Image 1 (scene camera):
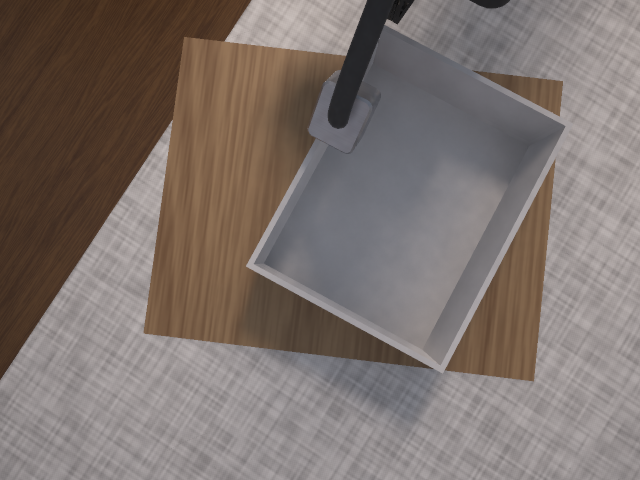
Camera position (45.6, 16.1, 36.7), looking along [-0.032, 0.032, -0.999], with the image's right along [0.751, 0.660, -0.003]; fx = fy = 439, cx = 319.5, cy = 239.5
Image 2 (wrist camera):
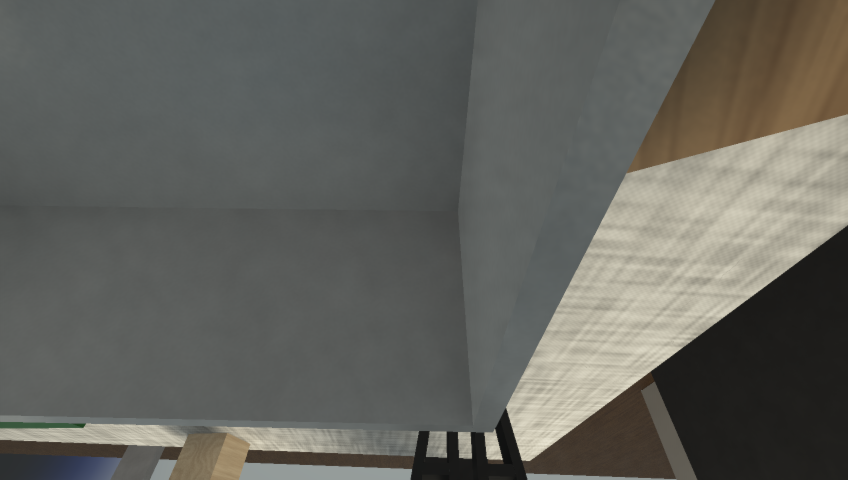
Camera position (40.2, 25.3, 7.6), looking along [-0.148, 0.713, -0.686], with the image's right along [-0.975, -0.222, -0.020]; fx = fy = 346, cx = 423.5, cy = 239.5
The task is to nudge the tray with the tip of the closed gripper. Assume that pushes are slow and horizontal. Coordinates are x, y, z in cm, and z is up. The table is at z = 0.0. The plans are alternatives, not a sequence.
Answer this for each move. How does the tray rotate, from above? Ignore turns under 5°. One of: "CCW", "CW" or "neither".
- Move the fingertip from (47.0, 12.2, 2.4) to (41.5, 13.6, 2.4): CW
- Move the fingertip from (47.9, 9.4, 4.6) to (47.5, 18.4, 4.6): neither
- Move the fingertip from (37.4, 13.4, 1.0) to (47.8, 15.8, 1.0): CCW
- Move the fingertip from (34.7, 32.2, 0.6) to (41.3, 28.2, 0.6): CW
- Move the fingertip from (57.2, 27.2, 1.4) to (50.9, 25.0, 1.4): neither
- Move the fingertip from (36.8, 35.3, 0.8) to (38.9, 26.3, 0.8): CCW
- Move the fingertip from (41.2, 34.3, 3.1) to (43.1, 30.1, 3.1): neither
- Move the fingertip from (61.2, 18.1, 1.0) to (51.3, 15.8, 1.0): CW
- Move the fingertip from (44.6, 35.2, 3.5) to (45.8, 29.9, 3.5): neither
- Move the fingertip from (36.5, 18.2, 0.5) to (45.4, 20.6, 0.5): CCW
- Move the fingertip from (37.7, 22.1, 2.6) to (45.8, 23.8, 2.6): neither
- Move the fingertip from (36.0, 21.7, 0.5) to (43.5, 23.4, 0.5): neither
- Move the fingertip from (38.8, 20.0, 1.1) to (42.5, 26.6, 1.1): CW
